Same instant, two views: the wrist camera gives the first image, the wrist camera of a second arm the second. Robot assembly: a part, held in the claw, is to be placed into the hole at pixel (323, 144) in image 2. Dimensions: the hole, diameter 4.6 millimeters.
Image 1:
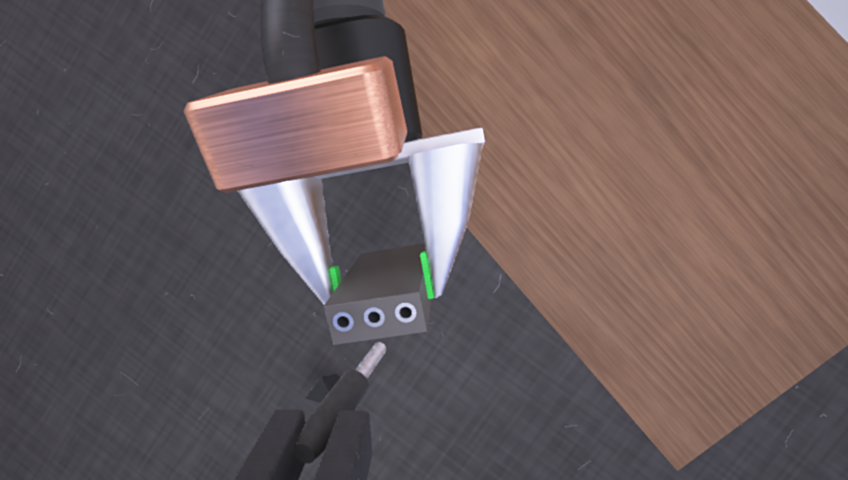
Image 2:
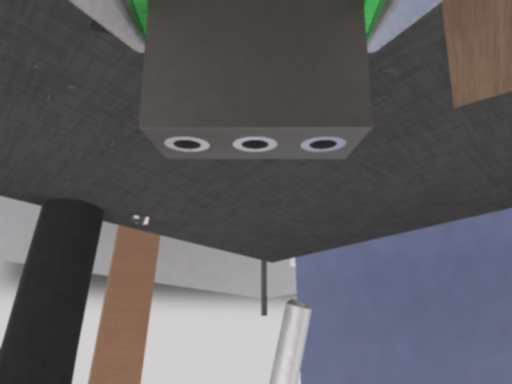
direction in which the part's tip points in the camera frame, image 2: [0.23, -0.96, 0.18]
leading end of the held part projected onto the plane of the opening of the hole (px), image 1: (392, 311)
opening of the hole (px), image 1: (405, 312)
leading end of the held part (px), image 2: (299, 301)
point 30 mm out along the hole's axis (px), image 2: (330, 330)
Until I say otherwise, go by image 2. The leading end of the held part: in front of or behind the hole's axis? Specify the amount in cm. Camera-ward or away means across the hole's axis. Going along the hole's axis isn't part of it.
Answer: in front, 0.18 cm
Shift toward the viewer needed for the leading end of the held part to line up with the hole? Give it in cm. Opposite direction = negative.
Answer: -0.18
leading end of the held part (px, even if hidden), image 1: (380, 347)
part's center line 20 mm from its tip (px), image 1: (352, 387)
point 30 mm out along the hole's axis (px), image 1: (394, 355)
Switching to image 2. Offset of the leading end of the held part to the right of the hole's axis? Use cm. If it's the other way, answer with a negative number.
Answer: -0.45
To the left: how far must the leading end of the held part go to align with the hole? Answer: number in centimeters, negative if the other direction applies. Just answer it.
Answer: -0.45
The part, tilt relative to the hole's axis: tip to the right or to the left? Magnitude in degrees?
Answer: right, 13°
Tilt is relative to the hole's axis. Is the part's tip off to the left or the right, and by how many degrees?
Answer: The right, 13°
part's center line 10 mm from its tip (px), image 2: (285, 370)
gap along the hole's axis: 2.56 cm
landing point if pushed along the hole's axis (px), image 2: (295, 142)
